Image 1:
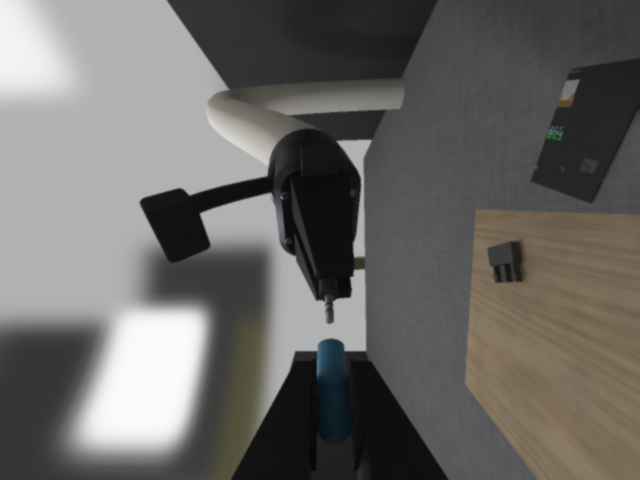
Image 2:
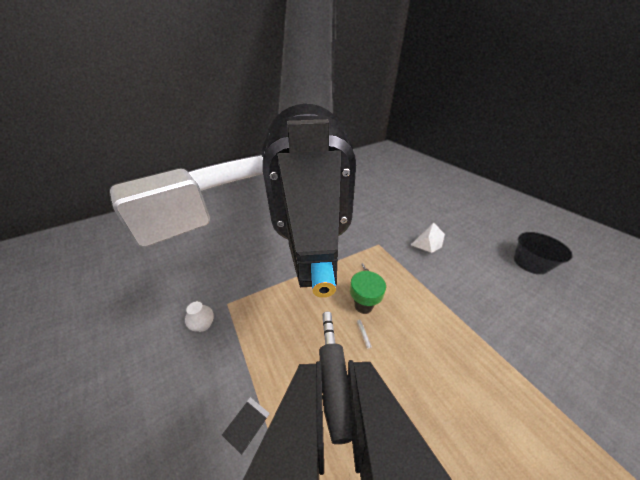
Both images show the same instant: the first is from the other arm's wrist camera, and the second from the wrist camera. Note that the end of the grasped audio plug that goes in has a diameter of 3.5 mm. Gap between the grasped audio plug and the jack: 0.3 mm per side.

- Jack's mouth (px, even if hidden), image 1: [330, 347]
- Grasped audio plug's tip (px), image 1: [329, 321]
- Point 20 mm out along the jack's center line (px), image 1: [329, 304]
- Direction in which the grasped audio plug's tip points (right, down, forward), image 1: [0.00, 0.53, -0.84]
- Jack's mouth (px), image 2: [324, 290]
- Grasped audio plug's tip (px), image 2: [326, 313]
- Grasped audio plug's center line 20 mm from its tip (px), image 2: [333, 368]
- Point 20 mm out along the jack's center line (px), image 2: [329, 335]
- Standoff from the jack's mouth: 11.1 mm
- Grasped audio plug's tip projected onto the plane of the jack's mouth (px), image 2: [324, 290]
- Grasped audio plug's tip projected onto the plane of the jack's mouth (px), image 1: [330, 347]
